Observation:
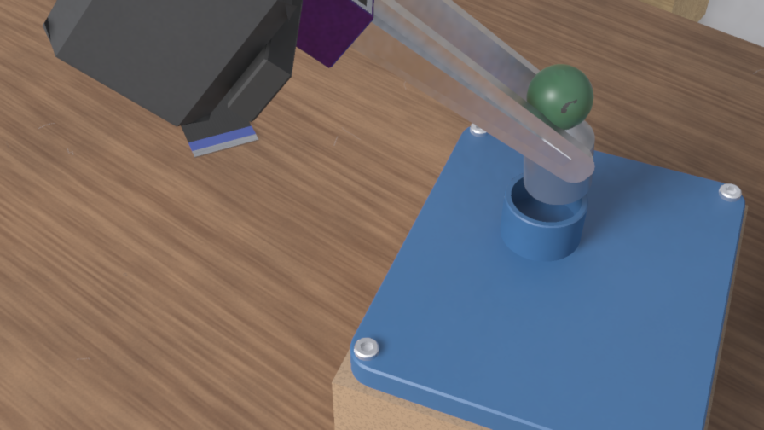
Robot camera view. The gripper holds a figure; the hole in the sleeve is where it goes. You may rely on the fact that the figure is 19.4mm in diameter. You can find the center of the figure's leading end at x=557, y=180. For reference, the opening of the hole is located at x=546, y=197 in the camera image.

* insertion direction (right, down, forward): [0.00, 0.70, 0.71]
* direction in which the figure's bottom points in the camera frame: [0.12, 0.64, 0.76]
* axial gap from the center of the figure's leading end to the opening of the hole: 7.7 mm
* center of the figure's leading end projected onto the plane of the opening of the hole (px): x=553, y=199
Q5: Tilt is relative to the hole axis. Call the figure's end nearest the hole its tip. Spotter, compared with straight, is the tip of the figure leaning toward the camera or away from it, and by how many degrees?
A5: Away from the camera, 6°
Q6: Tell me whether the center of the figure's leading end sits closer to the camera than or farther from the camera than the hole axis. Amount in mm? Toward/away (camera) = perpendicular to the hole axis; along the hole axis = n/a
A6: closer, 0.5 mm
